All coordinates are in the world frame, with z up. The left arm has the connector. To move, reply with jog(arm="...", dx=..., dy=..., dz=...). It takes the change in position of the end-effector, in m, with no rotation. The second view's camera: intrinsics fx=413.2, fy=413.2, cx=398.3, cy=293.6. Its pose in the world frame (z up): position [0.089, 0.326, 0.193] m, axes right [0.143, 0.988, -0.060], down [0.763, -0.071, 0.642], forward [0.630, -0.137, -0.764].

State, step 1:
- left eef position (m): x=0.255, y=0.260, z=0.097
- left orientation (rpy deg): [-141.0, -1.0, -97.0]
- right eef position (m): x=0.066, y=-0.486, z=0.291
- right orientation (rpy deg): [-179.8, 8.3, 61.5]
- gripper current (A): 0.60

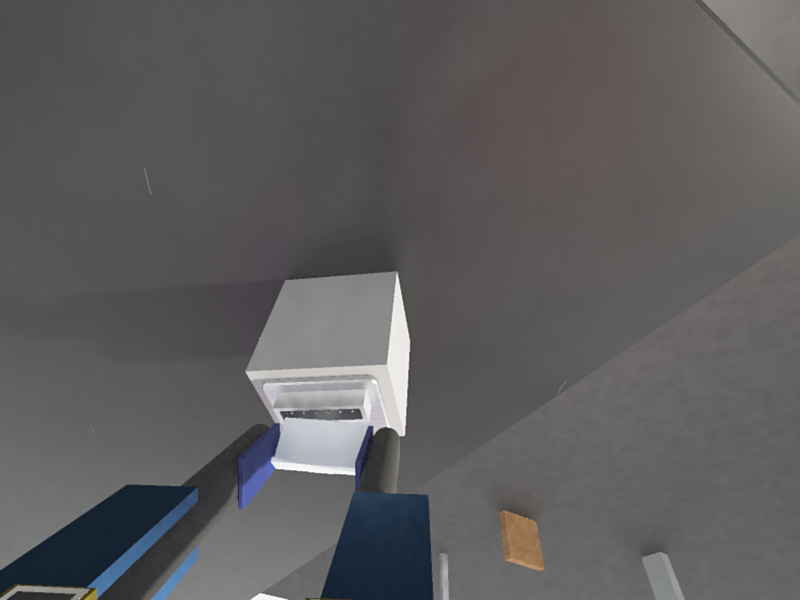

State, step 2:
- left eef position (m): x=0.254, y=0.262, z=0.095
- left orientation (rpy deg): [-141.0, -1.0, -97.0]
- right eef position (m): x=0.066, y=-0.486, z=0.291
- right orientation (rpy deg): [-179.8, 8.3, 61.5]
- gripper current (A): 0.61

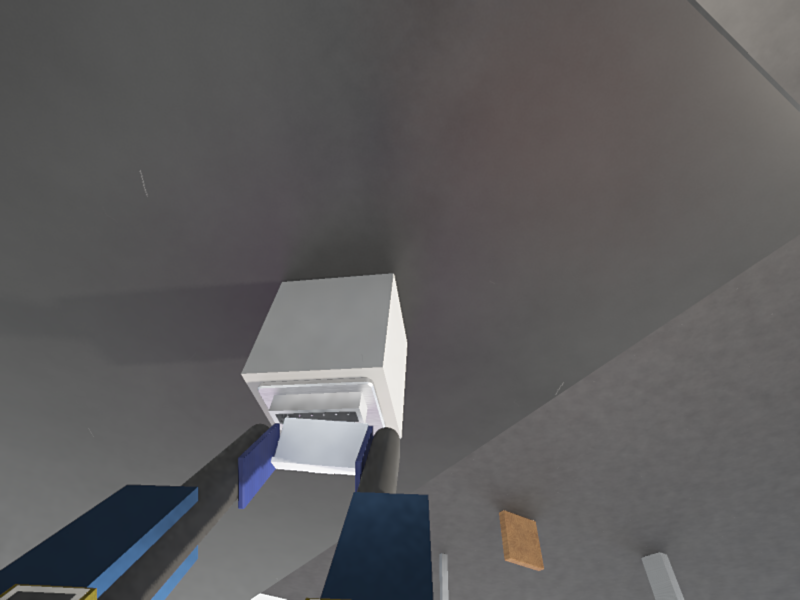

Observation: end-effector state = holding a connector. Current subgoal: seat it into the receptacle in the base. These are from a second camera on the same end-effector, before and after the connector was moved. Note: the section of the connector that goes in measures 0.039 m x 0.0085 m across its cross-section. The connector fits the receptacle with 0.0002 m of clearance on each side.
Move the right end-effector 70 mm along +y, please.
jog(arm="right", dx=0.000, dy=0.070, dz=0.000)
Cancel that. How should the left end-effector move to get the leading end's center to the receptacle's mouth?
jog(arm="left", dx=0.000, dy=-0.006, dz=-0.003)
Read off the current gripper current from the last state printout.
0.61 A
